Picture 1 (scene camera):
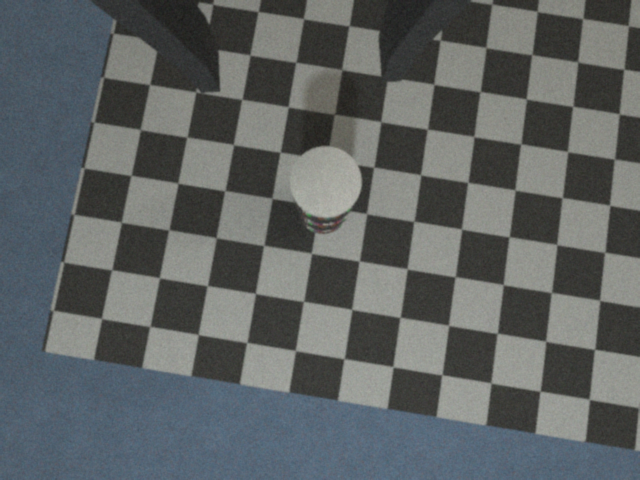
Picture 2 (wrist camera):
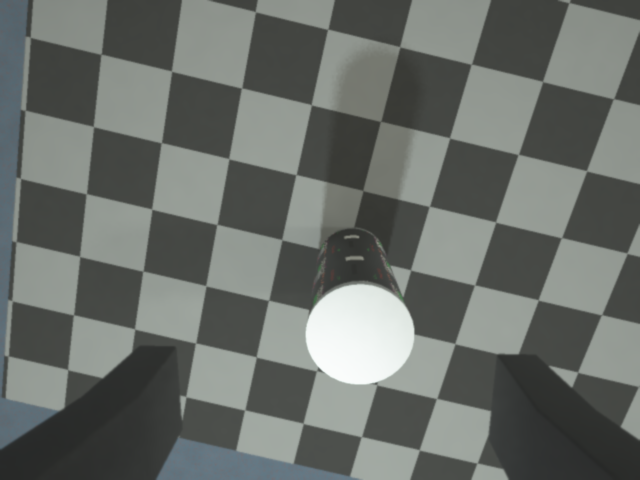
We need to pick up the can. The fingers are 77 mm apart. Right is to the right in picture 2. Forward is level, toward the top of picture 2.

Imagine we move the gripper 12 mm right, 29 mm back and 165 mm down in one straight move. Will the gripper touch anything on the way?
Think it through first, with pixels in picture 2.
Path of the gripper's tip: (334, 393) to (354, 284)
Height above the table: 238 mm to 73 mm
Nothing is in the way.
Answer: No

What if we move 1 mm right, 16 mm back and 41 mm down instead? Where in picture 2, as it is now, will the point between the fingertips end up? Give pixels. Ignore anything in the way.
(336, 368)
